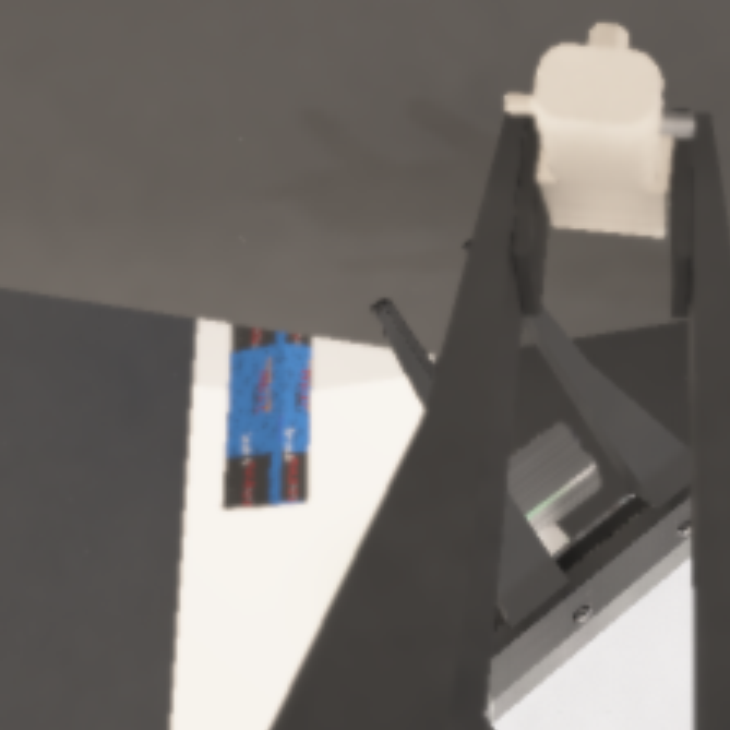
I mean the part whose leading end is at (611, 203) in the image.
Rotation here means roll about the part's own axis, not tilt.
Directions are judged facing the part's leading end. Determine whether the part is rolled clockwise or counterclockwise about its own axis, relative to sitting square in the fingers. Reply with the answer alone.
Counterclockwise
